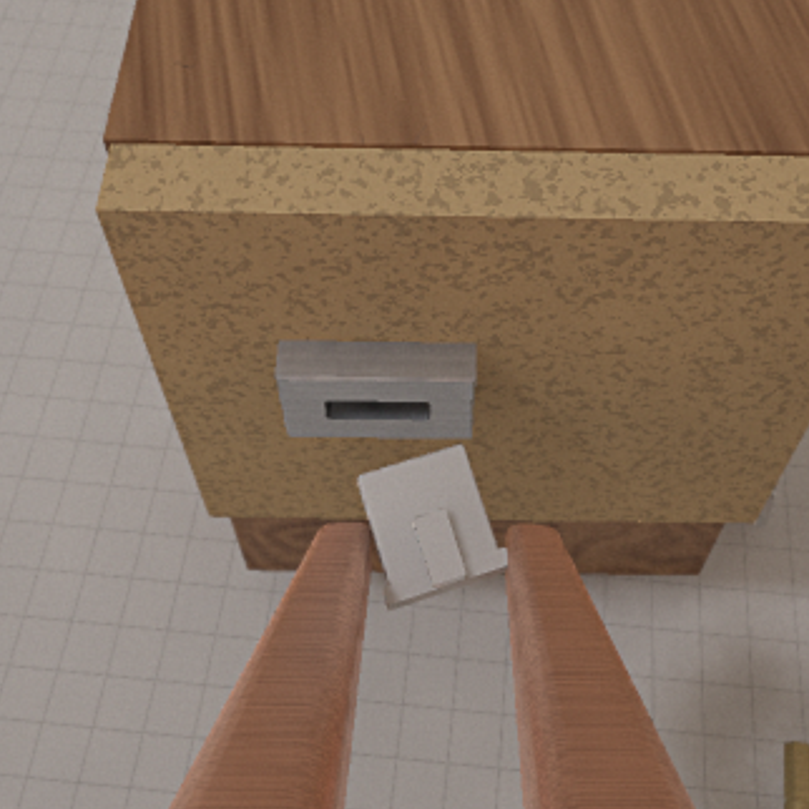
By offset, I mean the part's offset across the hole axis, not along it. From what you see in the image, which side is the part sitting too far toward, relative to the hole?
The right

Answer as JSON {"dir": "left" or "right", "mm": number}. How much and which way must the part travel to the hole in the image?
{"dir": "left", "mm": 4}

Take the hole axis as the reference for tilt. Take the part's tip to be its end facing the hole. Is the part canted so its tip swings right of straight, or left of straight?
Left

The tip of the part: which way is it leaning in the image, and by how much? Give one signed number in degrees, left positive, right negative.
19°

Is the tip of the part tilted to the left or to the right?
The tip is tilted to the left.

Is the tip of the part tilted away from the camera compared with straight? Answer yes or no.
no

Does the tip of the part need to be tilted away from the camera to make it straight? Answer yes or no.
yes

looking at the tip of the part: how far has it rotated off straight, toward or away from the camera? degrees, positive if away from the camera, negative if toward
-11°

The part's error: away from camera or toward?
Toward the camera.
